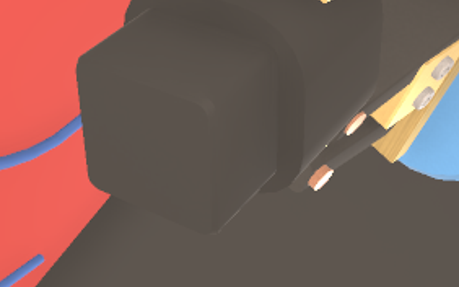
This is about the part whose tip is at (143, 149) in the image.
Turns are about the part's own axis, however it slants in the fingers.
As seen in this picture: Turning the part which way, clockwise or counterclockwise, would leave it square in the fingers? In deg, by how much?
clockwise, 22°
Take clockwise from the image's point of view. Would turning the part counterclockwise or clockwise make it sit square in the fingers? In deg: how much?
clockwise, 22°
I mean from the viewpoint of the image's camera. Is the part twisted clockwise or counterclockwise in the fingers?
counterclockwise
